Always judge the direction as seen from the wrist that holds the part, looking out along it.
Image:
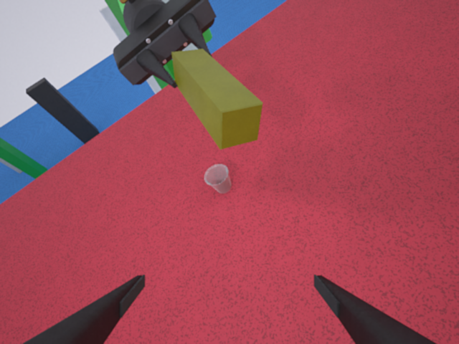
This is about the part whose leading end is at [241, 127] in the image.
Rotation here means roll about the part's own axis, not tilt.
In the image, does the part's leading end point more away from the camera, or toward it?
Toward
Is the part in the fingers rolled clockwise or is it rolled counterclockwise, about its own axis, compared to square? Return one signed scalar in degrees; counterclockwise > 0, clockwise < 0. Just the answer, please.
31
